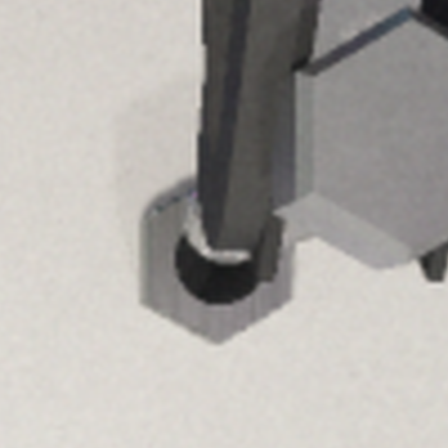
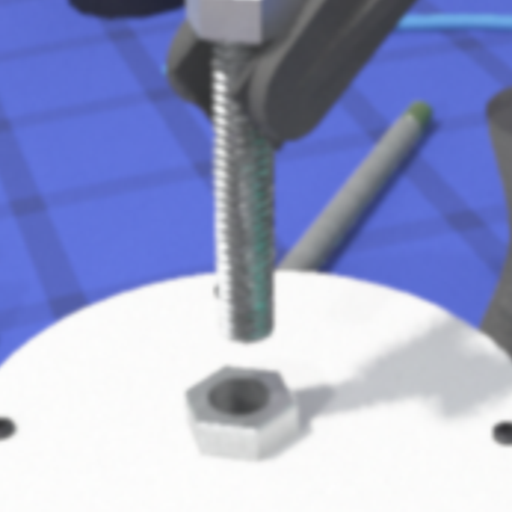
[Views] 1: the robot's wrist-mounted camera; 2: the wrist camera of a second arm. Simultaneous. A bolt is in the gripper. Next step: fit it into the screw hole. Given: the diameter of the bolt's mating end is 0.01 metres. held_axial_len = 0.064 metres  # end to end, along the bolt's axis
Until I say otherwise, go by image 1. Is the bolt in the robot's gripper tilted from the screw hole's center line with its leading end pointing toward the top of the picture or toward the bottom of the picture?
Down
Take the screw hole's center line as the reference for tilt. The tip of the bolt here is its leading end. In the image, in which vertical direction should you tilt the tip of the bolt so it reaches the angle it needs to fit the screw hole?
Up
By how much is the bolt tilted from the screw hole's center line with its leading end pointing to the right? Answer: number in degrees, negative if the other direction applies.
0
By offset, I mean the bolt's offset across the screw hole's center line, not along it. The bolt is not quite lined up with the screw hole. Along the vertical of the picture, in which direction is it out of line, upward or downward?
Upward
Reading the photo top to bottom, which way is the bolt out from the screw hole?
Toward the top
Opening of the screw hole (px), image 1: [220, 259]
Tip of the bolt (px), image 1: [226, 219]
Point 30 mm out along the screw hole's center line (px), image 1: [276, 248]
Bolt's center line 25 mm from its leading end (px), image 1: [278, 195]
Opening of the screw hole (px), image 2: [239, 396]
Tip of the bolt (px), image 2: [247, 330]
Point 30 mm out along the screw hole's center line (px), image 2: [231, 248]
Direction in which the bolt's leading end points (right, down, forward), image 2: [-0.05, 0.79, 0.61]
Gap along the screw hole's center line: 11.0 mm
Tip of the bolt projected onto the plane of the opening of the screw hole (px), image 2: [249, 382]
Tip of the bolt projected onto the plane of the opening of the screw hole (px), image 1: [209, 225]
